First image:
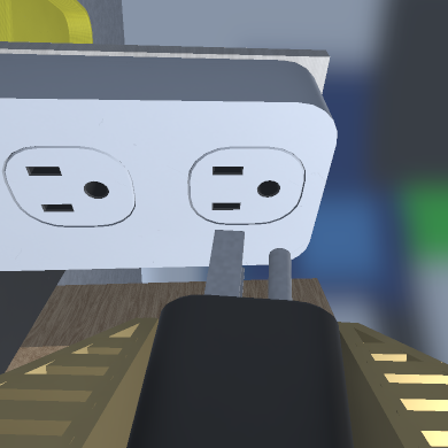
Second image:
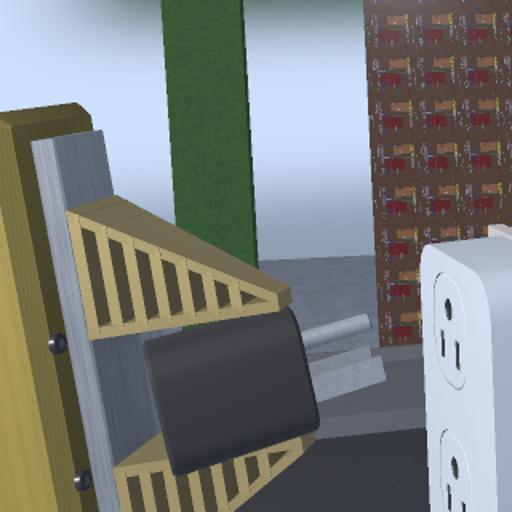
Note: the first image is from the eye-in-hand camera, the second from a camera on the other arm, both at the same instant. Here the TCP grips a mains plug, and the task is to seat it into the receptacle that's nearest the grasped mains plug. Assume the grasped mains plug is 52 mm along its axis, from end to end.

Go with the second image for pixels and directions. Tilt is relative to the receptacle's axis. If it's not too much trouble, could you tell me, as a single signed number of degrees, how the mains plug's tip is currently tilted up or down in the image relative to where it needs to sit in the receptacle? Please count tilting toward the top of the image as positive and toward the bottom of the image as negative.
+7.9°
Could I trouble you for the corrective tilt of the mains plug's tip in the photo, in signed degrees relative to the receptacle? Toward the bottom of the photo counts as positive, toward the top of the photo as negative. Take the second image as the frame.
+7.9°
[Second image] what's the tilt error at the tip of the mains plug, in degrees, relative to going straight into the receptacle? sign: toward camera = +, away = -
+2.7°
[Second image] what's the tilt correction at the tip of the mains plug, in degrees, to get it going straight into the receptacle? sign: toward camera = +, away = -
-2.7°
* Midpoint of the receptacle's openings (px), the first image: (246, 189)
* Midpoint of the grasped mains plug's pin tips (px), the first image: (253, 251)
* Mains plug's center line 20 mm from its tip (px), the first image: (247, 339)
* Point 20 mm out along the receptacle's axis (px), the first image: (253, 251)
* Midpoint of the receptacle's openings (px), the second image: (449, 330)
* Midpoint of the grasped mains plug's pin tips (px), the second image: (374, 343)
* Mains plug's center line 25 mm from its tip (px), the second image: (275, 373)
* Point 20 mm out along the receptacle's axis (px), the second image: (374, 342)
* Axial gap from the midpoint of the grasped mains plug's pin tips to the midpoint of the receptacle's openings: 20.1 mm
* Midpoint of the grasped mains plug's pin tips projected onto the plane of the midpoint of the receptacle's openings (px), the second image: (449, 331)
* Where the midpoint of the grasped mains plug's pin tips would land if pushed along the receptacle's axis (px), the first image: (246, 189)
